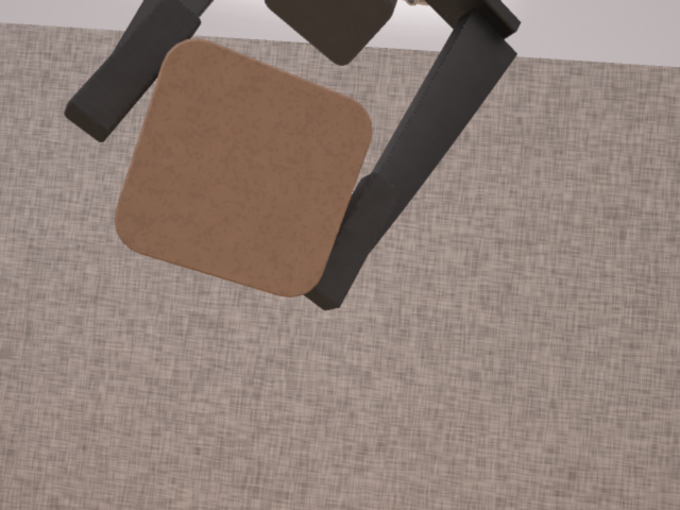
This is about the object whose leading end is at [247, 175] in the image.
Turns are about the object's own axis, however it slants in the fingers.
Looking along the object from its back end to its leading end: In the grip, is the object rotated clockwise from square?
Yes
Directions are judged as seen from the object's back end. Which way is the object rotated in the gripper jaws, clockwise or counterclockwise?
Clockwise
